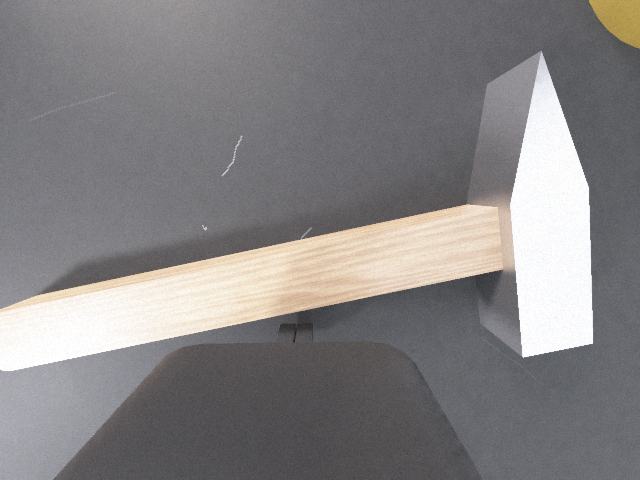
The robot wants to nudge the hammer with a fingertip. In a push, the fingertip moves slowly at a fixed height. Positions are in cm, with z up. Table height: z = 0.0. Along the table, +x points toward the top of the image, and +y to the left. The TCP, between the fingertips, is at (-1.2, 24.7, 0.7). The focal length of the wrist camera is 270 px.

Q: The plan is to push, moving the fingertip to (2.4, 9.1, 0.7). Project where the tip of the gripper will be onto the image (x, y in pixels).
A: (602, 266)

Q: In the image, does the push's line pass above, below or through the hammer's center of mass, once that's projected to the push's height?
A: Below it

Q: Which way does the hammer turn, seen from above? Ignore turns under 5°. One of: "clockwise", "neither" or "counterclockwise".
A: counterclockwise

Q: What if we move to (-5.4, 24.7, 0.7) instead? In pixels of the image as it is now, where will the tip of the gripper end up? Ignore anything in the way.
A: (298, 405)

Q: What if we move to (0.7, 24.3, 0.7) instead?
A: (304, 300)

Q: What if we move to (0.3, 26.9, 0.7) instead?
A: (252, 308)
